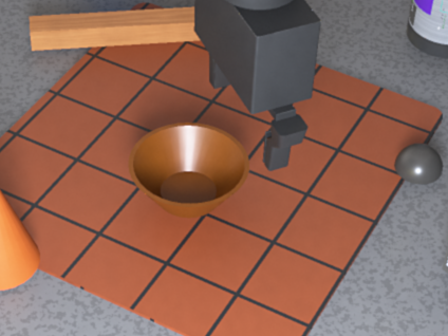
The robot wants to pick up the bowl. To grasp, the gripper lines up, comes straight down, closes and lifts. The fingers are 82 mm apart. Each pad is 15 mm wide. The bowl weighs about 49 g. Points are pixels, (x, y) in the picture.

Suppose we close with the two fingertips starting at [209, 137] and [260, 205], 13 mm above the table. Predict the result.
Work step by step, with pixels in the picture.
Way in: clear.
The fingers overlap it by 20 mm from their tips.
They meet a corner or a slope.
That's too steep for friction to hold.
Answer: It slips out as the fingers close.
